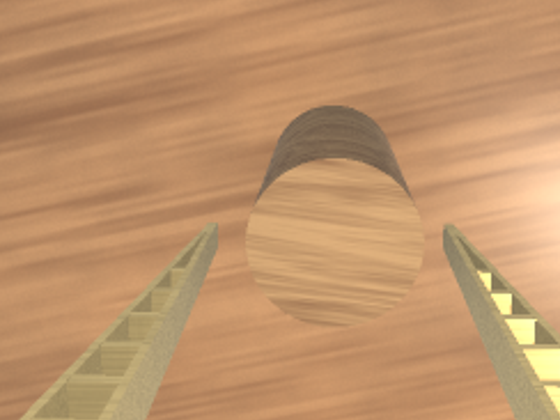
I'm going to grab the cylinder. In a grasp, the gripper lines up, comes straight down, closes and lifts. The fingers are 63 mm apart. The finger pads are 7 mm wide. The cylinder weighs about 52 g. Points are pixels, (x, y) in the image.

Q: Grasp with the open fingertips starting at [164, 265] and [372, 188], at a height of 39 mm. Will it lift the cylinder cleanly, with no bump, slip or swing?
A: No
